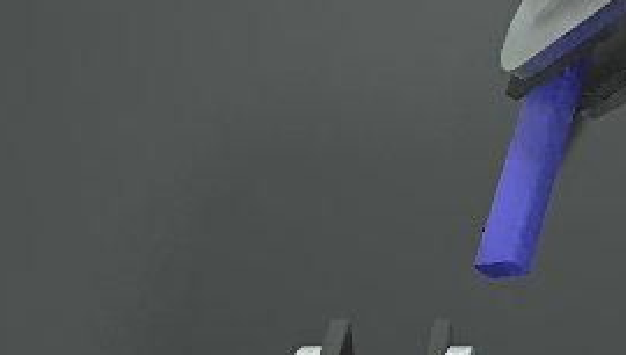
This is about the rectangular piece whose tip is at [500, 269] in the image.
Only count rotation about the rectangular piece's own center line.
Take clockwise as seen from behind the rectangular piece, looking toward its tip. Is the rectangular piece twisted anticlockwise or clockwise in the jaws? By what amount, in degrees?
anticlockwise, 18°
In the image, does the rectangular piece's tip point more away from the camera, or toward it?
toward
